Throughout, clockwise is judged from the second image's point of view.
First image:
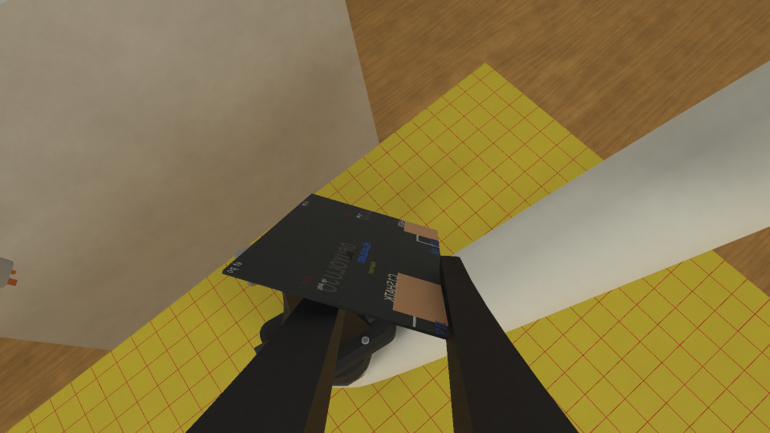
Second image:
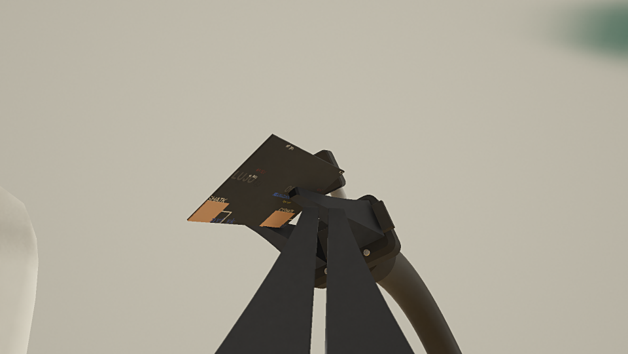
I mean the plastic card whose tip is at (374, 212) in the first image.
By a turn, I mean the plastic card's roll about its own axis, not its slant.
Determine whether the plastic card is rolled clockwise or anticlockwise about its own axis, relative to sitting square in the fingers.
Anticlockwise
